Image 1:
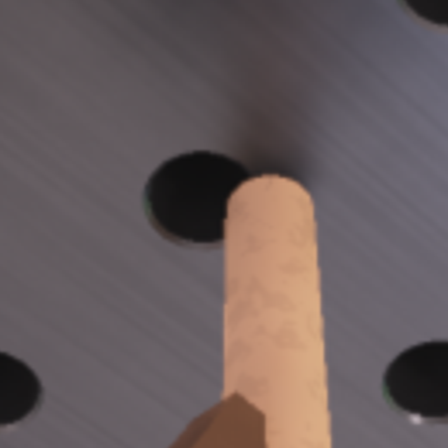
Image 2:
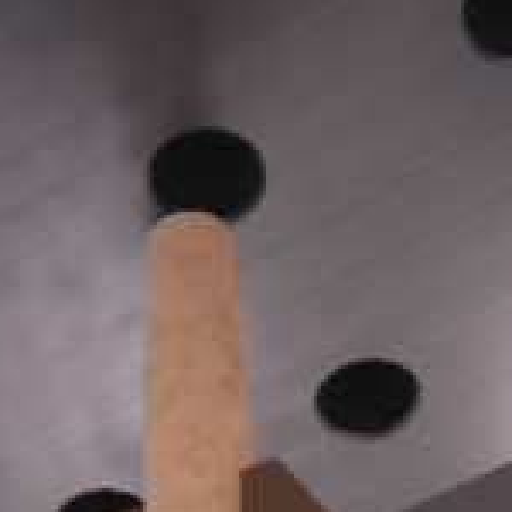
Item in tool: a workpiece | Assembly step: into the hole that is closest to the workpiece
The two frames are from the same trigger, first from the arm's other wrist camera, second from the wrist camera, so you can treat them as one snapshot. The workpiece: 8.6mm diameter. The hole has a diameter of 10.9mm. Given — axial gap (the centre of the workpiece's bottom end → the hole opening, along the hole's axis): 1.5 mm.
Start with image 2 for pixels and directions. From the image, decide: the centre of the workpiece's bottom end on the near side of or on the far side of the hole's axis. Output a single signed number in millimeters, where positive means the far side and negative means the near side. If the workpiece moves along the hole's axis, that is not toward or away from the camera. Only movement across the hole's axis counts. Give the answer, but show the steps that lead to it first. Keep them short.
Image 2: leading end at (189, 243), hole at (205, 179)
Image 1: leading end at (270, 209), hole at (203, 201)
Let g be the gap along the axis, d the offset away from image 2's camera, and s the offset to the right in image 2
s ≈ -2.0 mm
In image 2 it looks 6.2 mm out along the axis: 0.55 g + 0.84 d + 0.01 s = 6.2
In image 1 it looks 0.3 mm out along the axis: 0.55 g - 0.33 d - 0.77 s = 0.3
Solving: g = 1.6 mm, d = 6.4 mm
Final answer: 6.4
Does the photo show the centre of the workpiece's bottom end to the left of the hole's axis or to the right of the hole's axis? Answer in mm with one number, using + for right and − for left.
-2.0
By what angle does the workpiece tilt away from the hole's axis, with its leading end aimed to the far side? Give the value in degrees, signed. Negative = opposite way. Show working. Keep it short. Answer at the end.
Leading end at (189, 243)
30 mm back along its center line: (197, 459)
If it were straight, that would be at (204, 457)
The difference has a component of 2.3 px to the far side
At about 8.93 px/mm, that's 2.3 / 8.93 = 0.3 mm
Its back end leans asin(0.3 / 30) = 1° that way, so its leading end points to the near side
Final answer: -1
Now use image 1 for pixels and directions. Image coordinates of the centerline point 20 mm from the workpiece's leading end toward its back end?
(273, 338)
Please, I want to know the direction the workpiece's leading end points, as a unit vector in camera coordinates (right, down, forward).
[-0.04, -0.52, 0.86]
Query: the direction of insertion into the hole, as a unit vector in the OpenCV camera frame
[-0.02, -0.50, 0.86]
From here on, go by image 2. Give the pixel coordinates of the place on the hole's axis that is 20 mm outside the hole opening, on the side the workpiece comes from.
(217, 306)
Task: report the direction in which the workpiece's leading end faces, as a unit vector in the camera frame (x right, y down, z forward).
[-0.04, -0.55, 0.83]
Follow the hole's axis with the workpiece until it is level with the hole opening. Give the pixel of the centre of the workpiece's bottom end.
(189, 234)
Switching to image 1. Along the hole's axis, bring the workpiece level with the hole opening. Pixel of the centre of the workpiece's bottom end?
(270, 201)
